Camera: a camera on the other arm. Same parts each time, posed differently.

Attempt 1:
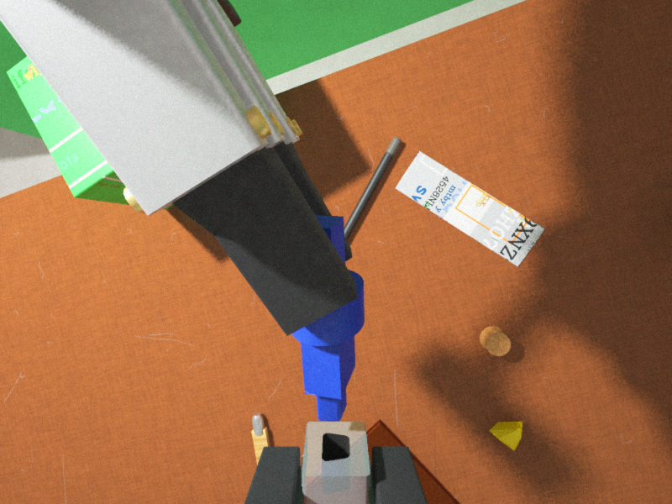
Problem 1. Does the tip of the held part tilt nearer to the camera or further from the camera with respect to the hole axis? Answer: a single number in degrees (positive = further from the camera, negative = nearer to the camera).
3

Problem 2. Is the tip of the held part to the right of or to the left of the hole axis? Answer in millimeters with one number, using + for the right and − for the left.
-1

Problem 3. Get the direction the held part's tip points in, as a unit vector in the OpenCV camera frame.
[0.04, 0.95, 0.32]

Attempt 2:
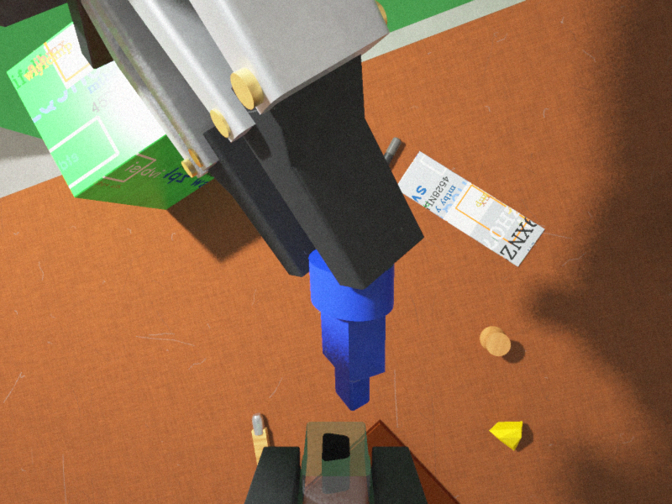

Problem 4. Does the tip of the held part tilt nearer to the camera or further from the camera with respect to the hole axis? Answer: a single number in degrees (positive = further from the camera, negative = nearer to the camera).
2

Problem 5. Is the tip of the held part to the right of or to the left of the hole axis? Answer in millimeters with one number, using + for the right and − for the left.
4

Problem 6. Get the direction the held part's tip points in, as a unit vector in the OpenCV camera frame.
[0.03, 0.95, 0.31]

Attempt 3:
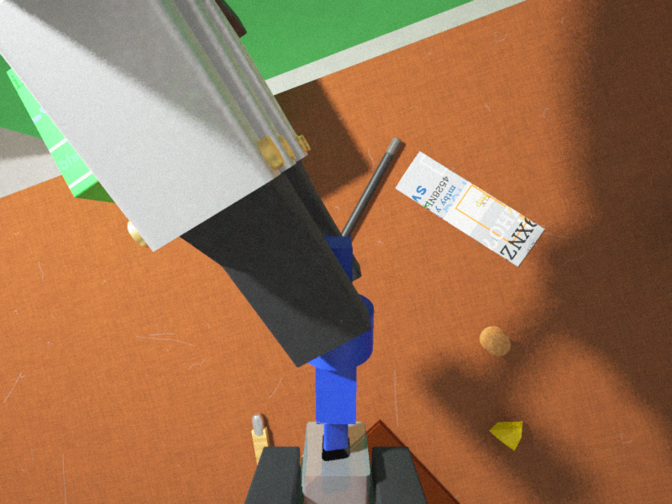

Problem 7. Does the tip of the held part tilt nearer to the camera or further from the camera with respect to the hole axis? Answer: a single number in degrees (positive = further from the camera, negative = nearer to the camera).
0

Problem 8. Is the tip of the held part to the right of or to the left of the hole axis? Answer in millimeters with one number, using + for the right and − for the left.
0

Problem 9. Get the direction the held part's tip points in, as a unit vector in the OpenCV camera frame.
[0.00, 0.96, 0.27]

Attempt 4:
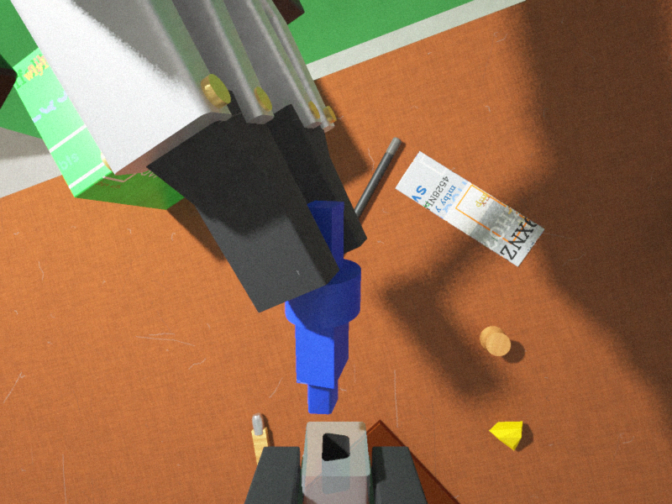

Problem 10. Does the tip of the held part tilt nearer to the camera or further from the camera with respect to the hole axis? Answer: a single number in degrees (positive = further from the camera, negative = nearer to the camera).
-1

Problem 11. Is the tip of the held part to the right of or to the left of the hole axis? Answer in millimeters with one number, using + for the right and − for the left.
-3

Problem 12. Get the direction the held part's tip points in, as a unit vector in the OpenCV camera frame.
[0.00, 0.97, 0.26]
